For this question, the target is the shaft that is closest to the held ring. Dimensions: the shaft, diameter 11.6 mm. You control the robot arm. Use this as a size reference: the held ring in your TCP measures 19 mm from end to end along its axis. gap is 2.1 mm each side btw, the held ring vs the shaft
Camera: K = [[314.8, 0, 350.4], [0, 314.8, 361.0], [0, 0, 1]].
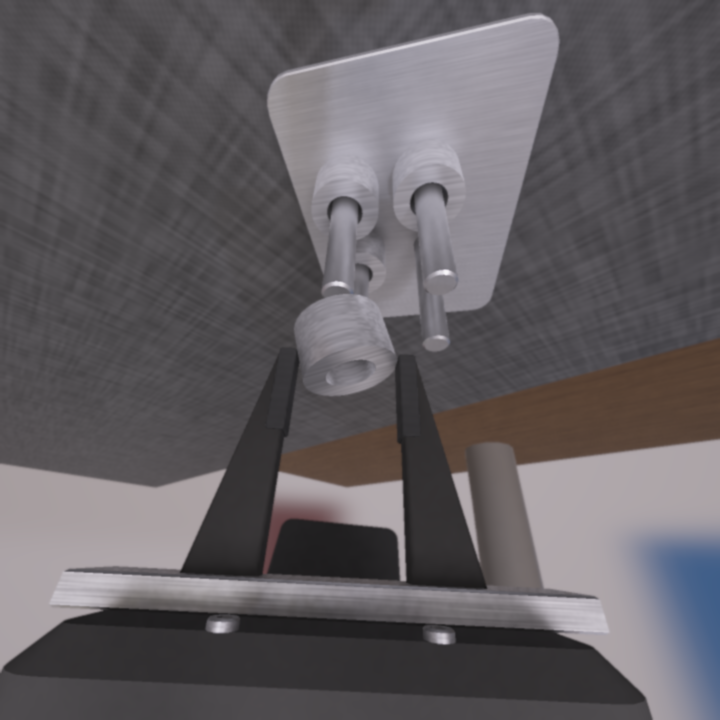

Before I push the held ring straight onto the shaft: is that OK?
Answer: Not yet. Swing the held ring's back end 16° to the left, pivoting on its leading end. Then guide it straight on.
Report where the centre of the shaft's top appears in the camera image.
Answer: (337, 295)
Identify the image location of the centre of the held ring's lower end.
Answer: (337, 324)
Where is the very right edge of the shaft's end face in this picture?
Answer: (350, 296)
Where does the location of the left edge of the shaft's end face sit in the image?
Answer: (323, 294)
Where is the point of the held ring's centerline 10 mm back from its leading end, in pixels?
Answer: (344, 348)
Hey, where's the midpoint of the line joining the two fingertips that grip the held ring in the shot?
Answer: (347, 357)
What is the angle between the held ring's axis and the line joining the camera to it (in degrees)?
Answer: 54°
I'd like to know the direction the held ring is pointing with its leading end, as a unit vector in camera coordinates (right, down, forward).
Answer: [-0.23, -0.84, 0.49]
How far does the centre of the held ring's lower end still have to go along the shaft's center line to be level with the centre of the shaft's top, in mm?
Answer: 13 mm
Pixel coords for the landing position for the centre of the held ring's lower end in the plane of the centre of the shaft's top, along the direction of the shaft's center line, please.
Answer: (340, 295)
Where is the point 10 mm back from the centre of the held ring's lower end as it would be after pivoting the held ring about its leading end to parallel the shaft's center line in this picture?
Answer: (335, 349)
